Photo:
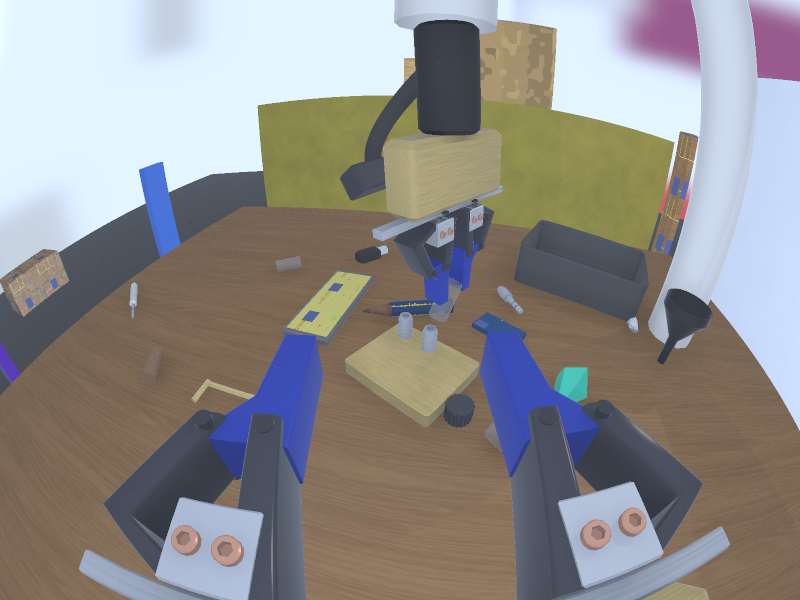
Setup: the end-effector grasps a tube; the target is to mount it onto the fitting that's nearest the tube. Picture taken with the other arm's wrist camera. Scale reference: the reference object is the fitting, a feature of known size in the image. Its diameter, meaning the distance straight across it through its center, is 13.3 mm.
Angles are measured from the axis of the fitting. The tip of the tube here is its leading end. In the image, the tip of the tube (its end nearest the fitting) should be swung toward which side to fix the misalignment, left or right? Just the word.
right
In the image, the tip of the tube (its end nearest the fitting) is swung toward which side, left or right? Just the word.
left
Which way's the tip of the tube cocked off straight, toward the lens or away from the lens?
Toward
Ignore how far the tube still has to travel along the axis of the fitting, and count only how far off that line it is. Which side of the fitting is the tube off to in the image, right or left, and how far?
Right, 5.0 mm
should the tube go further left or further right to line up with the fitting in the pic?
further left
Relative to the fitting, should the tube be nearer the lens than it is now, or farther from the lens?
Nearer
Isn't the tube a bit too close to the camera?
No
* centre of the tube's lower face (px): (437, 316)
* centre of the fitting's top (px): (430, 328)
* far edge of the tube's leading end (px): (437, 312)
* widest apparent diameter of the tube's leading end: 19 px
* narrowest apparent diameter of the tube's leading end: 7 px
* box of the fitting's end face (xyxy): [424, 324, 436, 332]
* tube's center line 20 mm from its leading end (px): (446, 296)
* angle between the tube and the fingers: 25 deg
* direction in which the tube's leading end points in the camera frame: [-0.33, 0.86, 0.39]
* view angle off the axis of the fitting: 52 deg
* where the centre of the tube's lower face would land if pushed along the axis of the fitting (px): (436, 325)
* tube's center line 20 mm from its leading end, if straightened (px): (439, 296)
